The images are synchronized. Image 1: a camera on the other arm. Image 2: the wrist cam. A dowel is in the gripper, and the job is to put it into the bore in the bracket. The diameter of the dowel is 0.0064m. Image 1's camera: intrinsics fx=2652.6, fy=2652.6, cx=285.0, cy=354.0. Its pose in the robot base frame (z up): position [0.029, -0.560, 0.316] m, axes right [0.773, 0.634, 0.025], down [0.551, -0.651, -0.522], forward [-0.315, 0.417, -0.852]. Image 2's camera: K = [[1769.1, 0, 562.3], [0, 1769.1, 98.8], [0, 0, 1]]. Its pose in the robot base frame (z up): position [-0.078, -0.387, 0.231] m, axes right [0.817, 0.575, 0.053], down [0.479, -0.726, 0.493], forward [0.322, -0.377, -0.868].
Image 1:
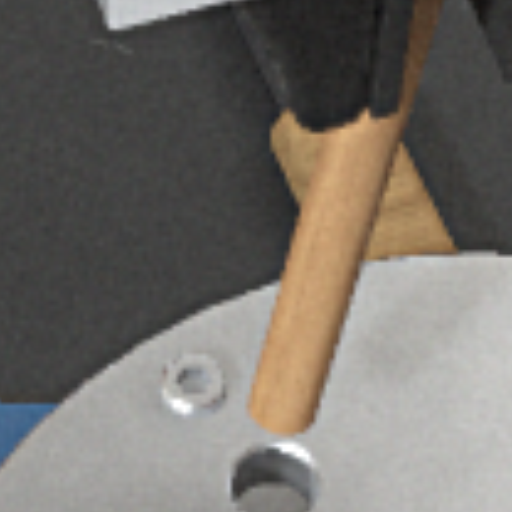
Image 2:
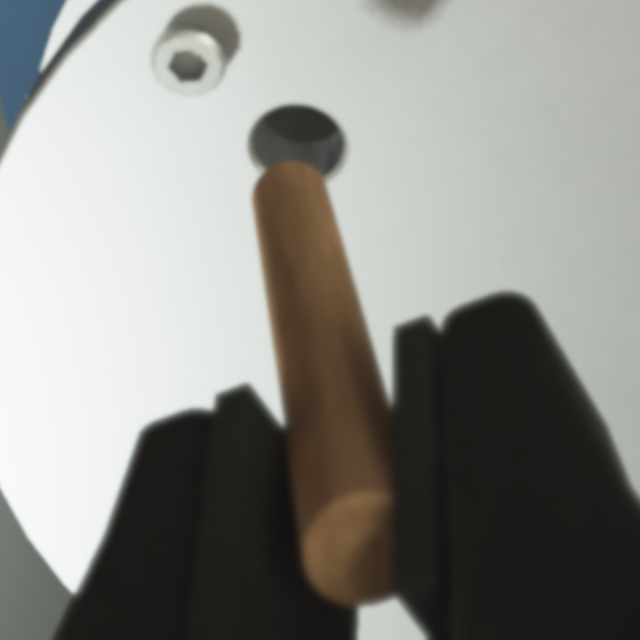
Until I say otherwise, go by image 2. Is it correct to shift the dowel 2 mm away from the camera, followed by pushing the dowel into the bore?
Not yet. Tilt the dowel's back end 6° left and 16° away from the camera, pivoting on its tip. Then make that move, and push it straight in.
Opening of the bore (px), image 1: (274, 483)
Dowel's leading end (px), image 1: (281, 409)
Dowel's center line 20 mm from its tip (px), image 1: (328, 250)
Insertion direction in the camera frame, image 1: [-0.02, 0.52, 0.85]
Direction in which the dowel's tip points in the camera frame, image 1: [-0.20, 0.70, 0.68]
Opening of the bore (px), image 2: (298, 147)
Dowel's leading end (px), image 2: (290, 198)
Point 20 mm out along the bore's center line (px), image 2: (278, 277)
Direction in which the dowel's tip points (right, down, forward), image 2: [-0.21, -0.25, 0.95]
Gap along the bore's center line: 11 mm
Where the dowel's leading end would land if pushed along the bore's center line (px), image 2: (300, 130)
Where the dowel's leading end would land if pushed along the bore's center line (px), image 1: (278, 468)
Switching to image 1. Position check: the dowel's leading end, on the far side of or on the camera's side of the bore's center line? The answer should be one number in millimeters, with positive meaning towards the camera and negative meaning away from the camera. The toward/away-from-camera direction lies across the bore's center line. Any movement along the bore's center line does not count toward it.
-2
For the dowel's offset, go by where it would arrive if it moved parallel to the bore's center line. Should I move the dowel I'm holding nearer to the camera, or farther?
I should move it nearer.
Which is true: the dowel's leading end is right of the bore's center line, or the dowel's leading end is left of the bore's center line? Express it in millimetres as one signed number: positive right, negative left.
0
